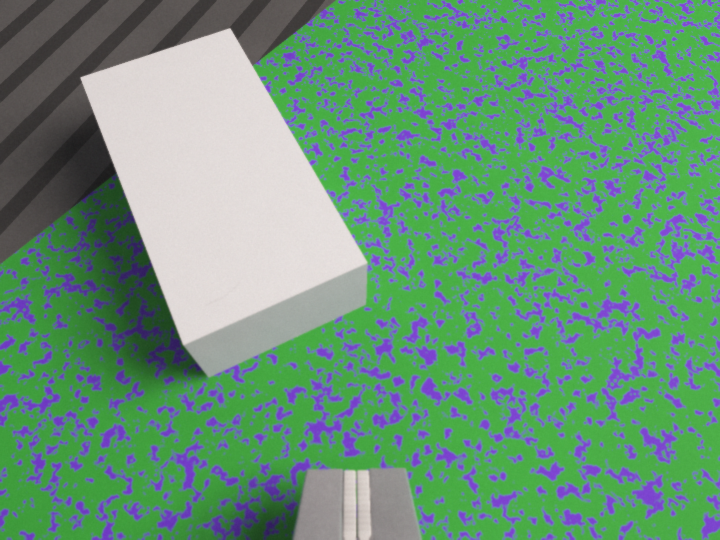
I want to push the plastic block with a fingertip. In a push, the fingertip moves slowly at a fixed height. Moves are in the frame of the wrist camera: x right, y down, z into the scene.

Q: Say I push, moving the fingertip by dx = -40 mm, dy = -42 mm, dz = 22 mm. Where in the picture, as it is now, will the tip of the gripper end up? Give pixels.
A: [186, 277]

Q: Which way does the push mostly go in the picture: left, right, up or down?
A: up

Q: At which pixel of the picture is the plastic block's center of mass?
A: [220, 188]

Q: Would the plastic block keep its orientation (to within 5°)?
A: No.
